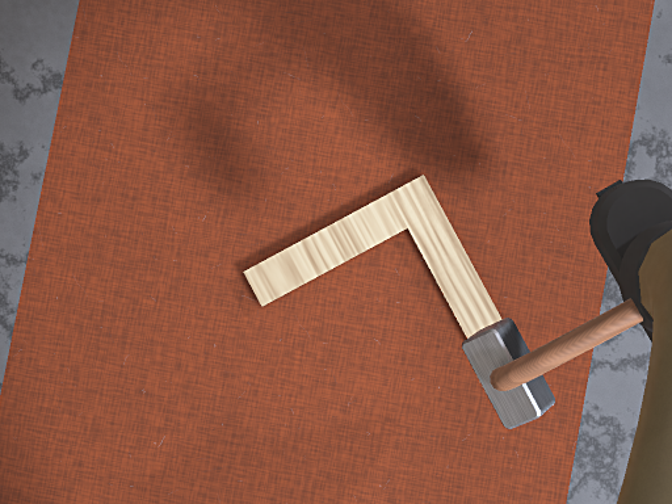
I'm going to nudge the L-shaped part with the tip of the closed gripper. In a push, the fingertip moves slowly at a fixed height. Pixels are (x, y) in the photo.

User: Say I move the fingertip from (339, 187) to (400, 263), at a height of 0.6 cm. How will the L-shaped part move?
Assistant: It slides along with almost no turn.
